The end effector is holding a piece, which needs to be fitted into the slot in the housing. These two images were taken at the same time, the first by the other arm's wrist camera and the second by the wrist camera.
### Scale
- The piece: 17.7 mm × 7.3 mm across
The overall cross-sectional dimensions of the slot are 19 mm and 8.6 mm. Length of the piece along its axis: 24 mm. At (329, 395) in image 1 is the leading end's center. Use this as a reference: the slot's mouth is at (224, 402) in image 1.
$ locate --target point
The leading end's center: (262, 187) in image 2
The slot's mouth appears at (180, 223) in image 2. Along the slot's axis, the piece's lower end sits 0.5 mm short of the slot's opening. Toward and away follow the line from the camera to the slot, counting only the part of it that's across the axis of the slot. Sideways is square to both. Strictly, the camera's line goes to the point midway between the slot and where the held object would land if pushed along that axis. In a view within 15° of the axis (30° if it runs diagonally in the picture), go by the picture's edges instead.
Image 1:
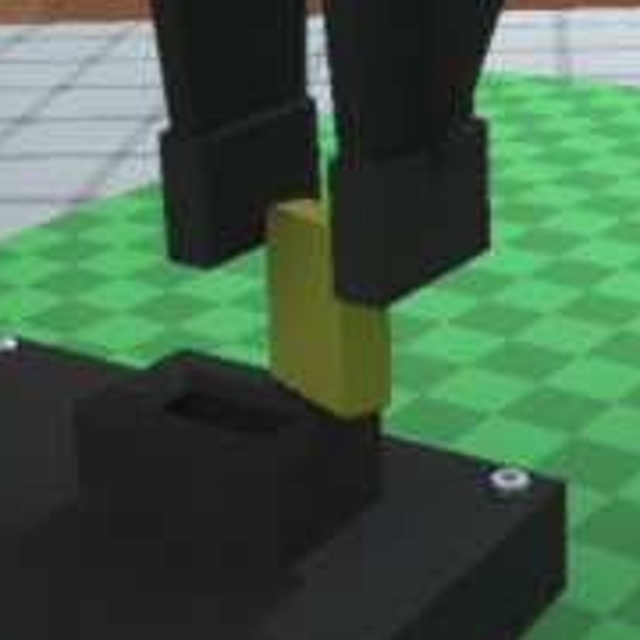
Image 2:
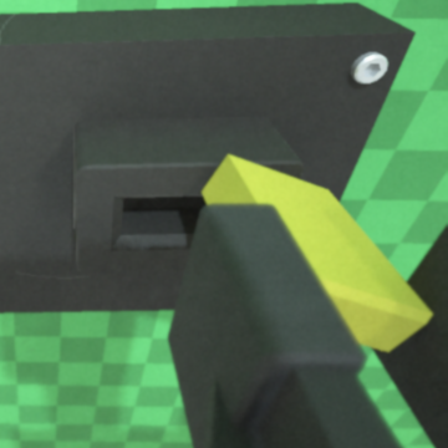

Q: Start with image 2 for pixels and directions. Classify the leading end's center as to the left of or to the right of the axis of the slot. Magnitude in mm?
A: 13.7 mm right
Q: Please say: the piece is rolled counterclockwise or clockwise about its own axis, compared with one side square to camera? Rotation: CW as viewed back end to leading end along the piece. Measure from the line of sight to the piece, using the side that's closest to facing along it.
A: Counterclockwise
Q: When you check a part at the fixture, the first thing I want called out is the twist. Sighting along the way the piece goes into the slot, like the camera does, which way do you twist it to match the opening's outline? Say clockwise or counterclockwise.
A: counterclockwise
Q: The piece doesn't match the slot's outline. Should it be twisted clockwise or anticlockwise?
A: anticlockwise
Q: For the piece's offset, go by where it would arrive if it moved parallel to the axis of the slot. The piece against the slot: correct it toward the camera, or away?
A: away
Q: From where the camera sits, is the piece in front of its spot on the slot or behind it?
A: in front
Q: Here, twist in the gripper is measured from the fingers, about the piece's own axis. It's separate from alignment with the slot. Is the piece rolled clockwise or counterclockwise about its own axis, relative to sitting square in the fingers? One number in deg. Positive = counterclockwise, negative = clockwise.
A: -20.6
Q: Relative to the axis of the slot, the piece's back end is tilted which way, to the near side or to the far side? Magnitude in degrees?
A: 2.4° to the near side
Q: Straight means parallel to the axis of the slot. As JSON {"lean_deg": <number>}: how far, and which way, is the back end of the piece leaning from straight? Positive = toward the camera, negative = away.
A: {"lean_deg": 2.4}
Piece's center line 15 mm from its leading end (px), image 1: (326, 286)
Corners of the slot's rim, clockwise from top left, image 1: (148, 399), (189, 376), (302, 405), (263, 430)
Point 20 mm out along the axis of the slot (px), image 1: (214, 258)
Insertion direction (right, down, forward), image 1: [0.06, 0.95, 0.31]
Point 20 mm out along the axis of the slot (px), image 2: (217, 330)
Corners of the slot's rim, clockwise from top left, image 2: (125, 205), (244, 202), (233, 240), (122, 243)
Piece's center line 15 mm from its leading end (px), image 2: (307, 257)
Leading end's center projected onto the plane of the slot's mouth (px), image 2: (261, 185)
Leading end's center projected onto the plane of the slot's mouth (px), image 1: (330, 398)
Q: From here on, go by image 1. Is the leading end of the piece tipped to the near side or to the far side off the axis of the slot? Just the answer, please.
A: Near side
